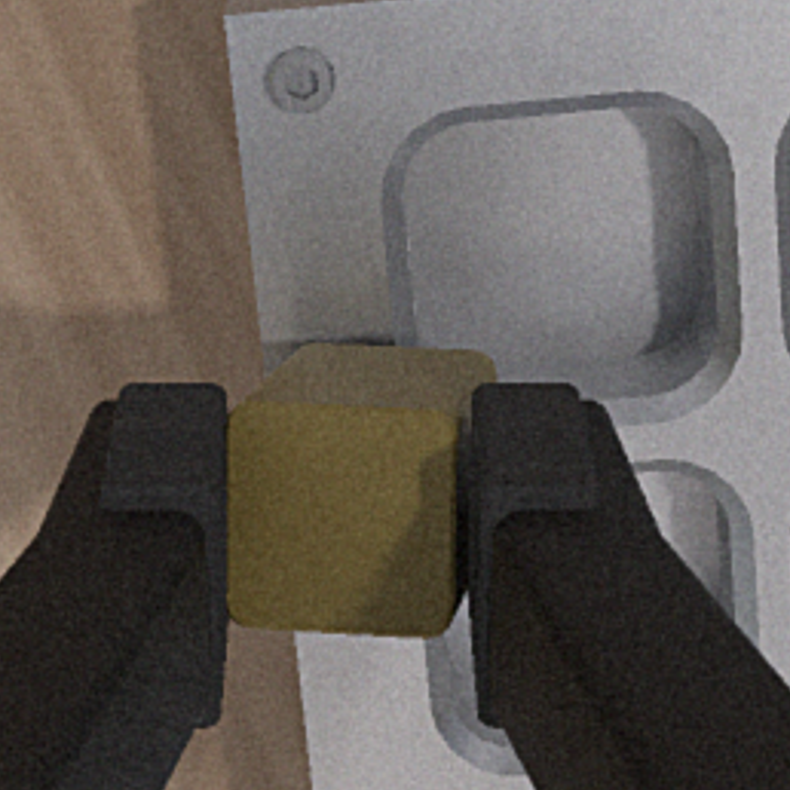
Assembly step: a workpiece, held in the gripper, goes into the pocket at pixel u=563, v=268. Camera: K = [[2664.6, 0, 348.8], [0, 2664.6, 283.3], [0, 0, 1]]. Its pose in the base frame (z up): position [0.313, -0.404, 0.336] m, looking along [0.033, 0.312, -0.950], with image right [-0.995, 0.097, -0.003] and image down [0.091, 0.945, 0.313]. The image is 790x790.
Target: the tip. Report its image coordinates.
[392, 447]
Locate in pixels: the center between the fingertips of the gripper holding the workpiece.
[349, 495]
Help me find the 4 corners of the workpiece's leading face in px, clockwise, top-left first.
[292, 341], [498, 350], [493, 554], [289, 543]
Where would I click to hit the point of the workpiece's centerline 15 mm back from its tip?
[362, 488]
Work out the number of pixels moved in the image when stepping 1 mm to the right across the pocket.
12.6
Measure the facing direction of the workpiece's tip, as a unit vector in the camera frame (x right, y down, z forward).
[0.16, -0.14, 0.98]
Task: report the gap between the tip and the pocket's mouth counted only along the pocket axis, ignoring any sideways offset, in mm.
4
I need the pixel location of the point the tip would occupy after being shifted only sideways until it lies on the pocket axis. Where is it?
[566, 282]
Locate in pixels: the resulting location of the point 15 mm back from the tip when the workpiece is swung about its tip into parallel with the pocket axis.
[395, 522]
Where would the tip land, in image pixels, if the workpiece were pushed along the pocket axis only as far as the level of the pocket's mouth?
[392, 430]
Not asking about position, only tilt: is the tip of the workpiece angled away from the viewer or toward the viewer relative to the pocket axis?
Away
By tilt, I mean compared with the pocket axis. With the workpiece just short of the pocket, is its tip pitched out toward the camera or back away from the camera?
Back away from the camera
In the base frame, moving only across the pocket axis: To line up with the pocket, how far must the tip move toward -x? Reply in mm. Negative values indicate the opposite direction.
15
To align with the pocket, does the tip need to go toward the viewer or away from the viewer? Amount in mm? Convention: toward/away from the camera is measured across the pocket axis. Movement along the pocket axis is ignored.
12 mm toward
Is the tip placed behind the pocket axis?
Yes
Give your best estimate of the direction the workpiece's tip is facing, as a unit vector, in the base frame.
[-0.14, 0.19, -0.97]
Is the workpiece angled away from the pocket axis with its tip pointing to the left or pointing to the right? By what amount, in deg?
8° right
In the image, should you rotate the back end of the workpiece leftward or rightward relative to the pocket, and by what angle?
Rightward, 8°
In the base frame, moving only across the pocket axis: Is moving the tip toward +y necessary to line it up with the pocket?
No
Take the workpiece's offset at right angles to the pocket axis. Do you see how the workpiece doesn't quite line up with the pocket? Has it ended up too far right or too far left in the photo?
It's ended up too far left.
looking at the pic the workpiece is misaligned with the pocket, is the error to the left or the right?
to the left
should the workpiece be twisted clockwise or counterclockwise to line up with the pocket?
counterclockwise
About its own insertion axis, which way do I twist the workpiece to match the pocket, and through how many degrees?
Counterclockwise, through 6 degrees.
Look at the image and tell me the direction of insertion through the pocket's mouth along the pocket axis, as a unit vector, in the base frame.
[0.00, 0.00, -1.00]
